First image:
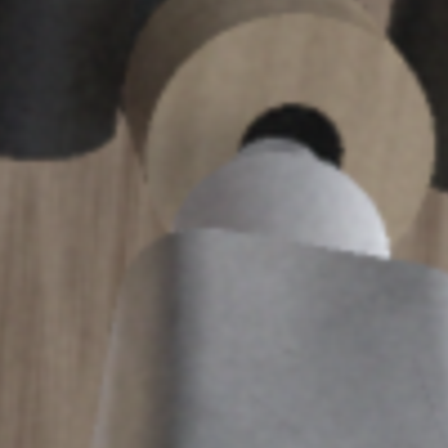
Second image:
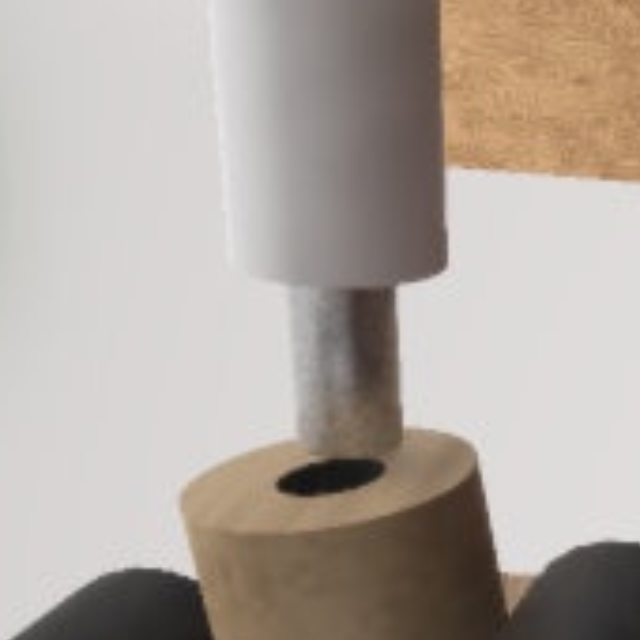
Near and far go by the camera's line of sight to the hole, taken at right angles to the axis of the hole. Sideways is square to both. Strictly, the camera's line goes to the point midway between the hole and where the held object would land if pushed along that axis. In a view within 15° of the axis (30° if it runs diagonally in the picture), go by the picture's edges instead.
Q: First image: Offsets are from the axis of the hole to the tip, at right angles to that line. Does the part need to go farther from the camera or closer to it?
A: Closer to the camera, by 0.7 mm.
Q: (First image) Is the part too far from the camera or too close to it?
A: Too far from the camera, by 0.7 mm.
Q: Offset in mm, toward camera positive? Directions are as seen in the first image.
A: -0.7 mm
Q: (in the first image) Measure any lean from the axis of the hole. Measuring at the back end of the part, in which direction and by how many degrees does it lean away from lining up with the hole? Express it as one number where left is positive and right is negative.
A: +8°
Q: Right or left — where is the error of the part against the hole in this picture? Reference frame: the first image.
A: Left
